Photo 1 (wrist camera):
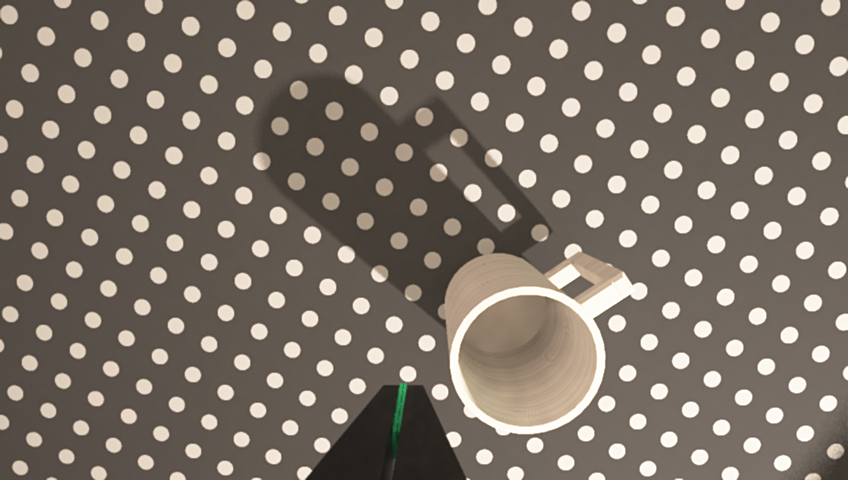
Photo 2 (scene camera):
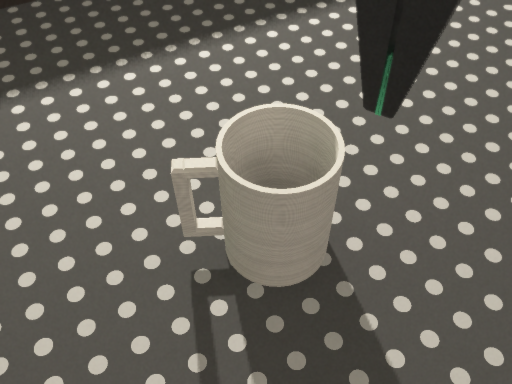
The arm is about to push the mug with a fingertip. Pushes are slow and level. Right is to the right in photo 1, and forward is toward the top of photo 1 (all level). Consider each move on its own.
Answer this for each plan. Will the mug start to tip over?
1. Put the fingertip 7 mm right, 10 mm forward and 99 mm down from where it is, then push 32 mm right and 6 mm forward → No
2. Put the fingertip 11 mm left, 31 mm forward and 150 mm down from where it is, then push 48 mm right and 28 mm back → No
